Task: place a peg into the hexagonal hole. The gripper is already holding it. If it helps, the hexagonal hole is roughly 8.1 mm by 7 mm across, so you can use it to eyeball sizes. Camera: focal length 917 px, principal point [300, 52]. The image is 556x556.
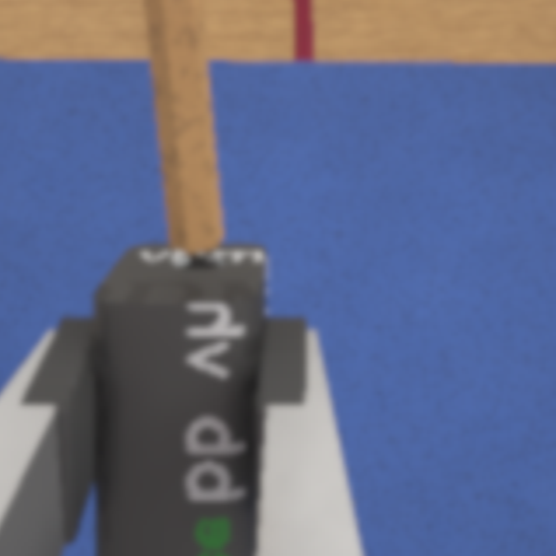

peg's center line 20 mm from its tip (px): [183, 105]
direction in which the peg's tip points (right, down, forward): [0.07, 0.98, 0.20]
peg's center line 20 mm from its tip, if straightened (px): [196, 100]
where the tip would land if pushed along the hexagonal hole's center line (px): [197, 274]
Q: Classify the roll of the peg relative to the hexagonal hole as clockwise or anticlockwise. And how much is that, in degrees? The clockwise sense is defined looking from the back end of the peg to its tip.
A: Unclear from this view: somewhere between 13.0° anticlockwise and 43.0° anticlockwise. A closer look or another angle would help.
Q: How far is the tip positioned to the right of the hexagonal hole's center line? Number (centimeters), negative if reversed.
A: -0.04
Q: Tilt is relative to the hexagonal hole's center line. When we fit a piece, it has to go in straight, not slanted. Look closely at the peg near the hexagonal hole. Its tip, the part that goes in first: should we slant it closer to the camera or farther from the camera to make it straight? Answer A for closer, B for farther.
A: A
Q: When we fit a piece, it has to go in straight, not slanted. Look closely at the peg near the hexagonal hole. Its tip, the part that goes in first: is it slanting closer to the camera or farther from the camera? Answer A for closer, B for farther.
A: B
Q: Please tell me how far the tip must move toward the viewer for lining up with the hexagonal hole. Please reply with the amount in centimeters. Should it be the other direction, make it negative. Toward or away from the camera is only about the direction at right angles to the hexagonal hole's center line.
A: -0.64
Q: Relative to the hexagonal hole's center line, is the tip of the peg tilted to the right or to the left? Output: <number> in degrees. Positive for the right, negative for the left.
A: 5.0
